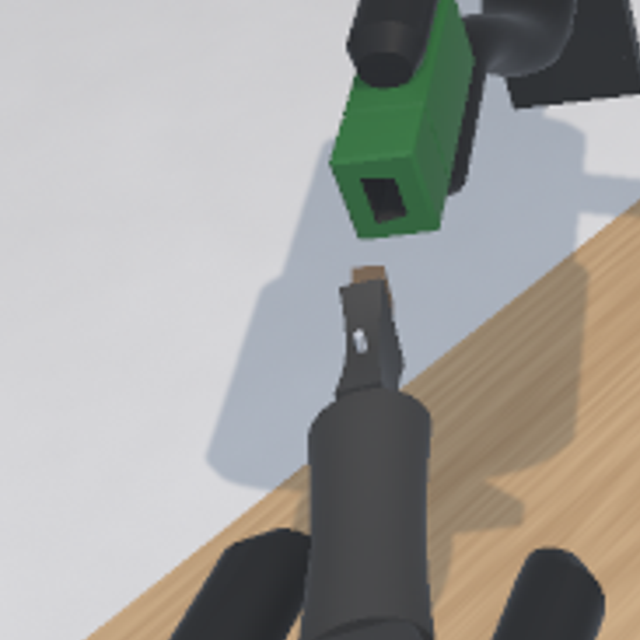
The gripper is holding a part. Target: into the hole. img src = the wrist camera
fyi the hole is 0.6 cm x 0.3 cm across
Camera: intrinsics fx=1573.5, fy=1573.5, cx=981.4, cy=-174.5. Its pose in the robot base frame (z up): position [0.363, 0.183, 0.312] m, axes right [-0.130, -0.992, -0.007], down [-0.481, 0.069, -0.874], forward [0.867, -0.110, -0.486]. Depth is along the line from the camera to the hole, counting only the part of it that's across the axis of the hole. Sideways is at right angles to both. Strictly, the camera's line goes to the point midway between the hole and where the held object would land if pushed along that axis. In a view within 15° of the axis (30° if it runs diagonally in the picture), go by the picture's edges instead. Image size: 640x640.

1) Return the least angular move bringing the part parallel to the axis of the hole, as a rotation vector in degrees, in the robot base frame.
[1, -6, -11]

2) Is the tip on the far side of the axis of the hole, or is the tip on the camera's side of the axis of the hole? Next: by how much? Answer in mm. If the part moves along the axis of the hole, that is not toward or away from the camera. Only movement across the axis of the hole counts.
2.1 mm to the far side

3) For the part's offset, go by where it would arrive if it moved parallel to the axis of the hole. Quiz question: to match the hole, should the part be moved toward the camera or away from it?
Toward it

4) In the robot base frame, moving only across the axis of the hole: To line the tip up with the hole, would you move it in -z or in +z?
+z

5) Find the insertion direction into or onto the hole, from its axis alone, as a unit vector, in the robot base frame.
[1.00, 0.00, 0.08]

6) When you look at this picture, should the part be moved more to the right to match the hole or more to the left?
left

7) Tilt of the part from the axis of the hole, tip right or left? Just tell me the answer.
left

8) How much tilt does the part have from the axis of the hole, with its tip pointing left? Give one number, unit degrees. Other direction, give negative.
8

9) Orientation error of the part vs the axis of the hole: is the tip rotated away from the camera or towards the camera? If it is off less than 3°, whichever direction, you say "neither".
away

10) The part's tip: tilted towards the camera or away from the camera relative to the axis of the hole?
away

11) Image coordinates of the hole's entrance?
[384, 199]

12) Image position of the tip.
[373, 287]

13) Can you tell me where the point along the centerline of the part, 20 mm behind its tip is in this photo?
[369, 468]

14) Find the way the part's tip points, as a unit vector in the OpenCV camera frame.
[-0.31, -0.44, 0.84]

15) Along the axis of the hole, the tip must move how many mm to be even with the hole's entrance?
8.2 mm

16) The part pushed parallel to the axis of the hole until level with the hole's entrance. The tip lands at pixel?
[390, 216]
